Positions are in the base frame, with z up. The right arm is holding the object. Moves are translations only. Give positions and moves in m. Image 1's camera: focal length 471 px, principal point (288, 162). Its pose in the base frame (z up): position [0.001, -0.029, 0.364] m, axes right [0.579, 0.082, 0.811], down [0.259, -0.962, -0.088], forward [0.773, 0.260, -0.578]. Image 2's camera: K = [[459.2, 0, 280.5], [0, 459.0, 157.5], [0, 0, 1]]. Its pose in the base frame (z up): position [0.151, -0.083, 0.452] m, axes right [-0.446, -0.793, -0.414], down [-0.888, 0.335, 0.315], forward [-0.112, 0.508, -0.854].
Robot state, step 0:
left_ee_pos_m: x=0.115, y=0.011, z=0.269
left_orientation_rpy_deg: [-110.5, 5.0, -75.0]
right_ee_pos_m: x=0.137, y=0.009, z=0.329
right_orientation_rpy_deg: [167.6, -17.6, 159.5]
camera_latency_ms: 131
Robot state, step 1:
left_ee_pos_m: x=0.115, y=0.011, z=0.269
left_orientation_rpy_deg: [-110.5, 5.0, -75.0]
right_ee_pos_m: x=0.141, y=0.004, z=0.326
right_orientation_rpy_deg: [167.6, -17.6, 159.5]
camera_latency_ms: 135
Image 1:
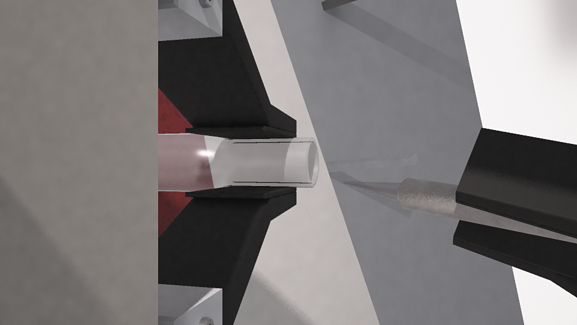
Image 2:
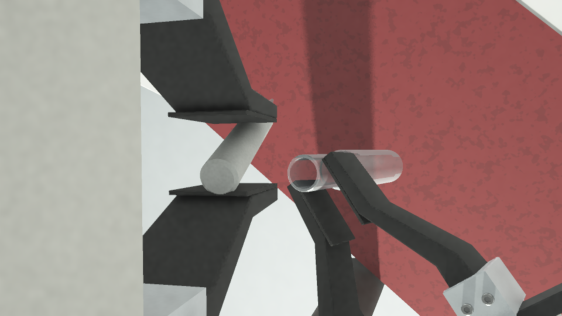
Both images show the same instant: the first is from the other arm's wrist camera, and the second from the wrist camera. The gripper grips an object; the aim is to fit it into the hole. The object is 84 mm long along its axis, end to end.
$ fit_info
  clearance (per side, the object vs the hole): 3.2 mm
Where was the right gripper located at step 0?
x=0.137, y=0.009, z=0.329
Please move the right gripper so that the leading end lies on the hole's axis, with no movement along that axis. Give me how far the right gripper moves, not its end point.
x=-0.032, y=-0.002, z=0.011
